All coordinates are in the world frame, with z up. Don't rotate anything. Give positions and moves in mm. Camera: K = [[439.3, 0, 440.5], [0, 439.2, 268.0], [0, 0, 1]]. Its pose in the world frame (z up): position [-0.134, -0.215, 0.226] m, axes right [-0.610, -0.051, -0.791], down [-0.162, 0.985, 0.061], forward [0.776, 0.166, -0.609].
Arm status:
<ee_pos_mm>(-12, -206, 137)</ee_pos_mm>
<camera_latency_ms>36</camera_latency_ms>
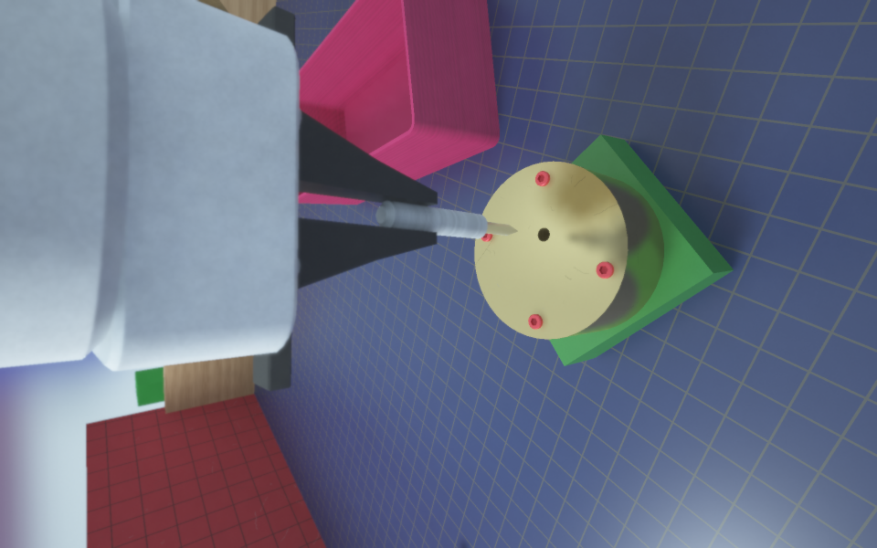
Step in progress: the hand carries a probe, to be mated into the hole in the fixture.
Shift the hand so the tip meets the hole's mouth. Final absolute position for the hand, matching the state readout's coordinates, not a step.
(-10, -204, 117)
